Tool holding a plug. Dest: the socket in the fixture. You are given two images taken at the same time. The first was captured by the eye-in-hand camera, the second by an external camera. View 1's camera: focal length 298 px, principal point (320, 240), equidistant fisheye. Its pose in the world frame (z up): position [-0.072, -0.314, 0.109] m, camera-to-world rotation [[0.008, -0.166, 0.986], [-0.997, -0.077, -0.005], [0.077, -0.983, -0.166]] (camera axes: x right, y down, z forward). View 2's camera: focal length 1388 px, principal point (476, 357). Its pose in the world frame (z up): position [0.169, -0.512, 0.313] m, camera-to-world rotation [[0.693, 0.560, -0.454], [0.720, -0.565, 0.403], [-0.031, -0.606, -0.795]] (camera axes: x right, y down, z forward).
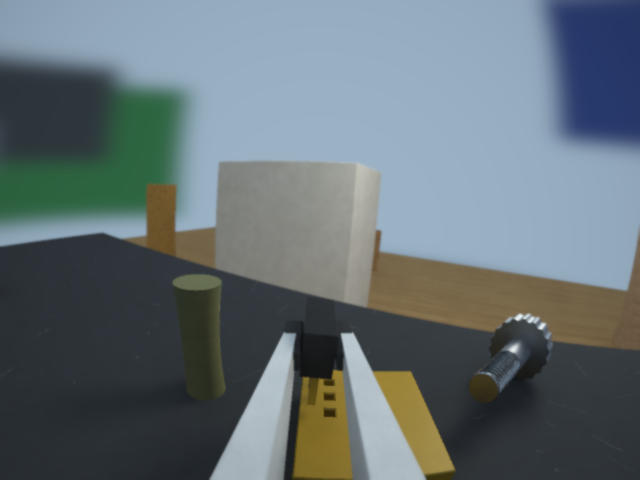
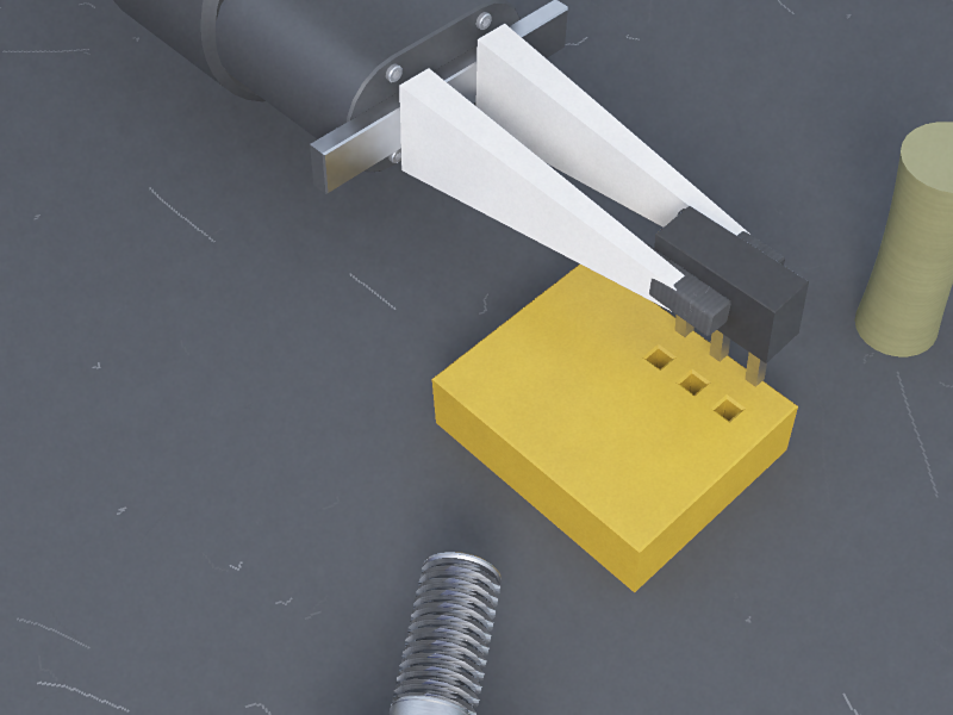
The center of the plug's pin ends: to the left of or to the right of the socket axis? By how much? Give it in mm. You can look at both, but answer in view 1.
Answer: left, 8.7 mm

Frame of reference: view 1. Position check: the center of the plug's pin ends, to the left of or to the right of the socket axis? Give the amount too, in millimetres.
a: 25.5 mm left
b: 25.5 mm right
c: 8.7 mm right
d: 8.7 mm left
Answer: d

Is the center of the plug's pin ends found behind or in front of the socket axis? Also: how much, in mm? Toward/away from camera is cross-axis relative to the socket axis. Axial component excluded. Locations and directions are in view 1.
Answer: behind, 0.3 mm

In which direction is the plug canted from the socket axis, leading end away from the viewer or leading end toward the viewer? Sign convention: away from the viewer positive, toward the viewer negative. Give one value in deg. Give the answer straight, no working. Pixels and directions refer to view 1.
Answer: 1

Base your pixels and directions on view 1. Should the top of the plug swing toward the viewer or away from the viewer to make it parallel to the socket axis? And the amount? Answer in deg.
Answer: away, 1°

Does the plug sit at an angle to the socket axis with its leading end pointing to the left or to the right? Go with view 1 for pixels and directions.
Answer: left

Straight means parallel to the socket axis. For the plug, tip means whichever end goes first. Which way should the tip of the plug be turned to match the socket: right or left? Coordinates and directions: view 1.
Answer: Right
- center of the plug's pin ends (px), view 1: (311, 386)
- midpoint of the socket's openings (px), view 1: (328, 396)
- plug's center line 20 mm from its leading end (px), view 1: (316, 352)
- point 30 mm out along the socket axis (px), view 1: (335, 345)
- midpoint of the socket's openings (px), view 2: (693, 382)
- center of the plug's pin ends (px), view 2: (718, 354)
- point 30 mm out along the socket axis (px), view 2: (704, 311)
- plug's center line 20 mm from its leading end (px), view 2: (724, 307)
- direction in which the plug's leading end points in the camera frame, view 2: [0.07, 0.60, 0.80]
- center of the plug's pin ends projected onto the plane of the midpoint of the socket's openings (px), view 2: (716, 365)
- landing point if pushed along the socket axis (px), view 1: (311, 394)

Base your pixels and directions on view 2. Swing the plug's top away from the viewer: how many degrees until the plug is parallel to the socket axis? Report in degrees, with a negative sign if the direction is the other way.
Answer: 1
